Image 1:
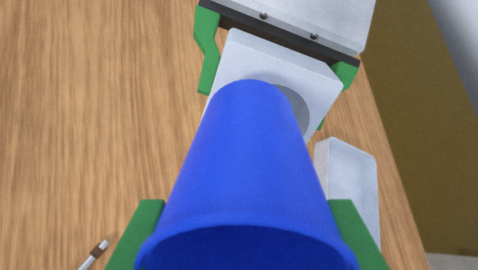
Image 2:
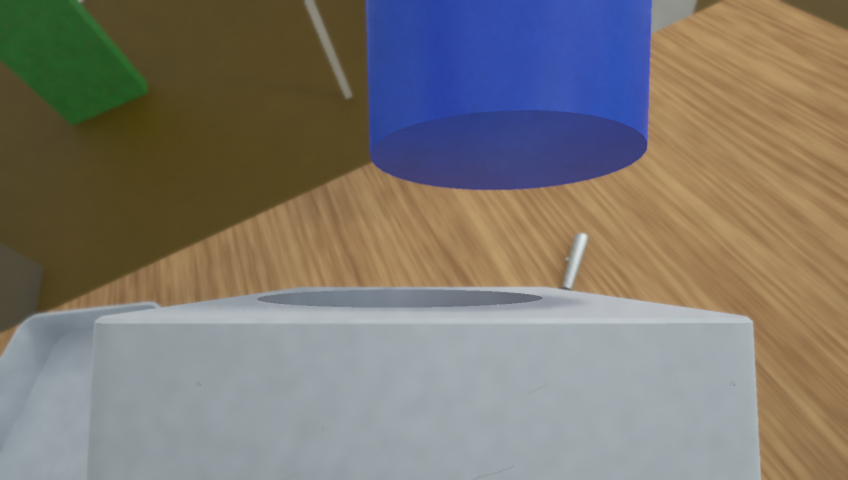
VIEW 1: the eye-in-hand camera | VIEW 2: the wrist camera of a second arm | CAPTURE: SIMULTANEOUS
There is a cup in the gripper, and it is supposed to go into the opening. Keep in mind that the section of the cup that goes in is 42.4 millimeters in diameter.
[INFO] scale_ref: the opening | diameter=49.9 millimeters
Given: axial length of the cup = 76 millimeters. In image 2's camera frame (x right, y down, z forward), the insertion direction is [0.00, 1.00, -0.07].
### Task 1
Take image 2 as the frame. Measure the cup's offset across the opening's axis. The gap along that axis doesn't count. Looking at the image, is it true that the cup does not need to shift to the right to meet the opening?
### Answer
Yes

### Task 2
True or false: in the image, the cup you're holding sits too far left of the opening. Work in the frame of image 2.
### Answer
False

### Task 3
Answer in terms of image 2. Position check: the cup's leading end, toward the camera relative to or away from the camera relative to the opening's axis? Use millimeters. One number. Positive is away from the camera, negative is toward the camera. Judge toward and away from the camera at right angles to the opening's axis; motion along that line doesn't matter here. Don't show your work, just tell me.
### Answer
-9.8

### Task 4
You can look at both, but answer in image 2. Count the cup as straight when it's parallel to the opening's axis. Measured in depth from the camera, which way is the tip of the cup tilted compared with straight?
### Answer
Toward the camera

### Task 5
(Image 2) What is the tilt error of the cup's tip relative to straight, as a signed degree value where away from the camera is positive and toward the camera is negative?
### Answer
-2°

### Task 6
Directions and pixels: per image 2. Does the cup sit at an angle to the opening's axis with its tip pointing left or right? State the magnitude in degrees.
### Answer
Left, 1°

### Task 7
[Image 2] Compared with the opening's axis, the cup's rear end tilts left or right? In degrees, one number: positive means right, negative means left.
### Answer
+1
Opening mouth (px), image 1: (267, 122)
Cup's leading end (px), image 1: (249, 119)
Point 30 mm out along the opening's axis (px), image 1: (272, 154)
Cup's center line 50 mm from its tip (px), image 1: (247, 201)
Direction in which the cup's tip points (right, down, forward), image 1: [0.04, -0.59, 0.80]
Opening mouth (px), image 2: (402, 295)
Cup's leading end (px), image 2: (501, 162)
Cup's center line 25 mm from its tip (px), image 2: (501, 17)
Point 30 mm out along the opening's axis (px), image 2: (402, 135)
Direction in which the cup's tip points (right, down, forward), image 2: [-0.02, 0.99, -0.10]
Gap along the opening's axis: 22.2 mm
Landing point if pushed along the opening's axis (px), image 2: (503, 299)
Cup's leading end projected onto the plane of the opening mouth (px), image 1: (248, 99)
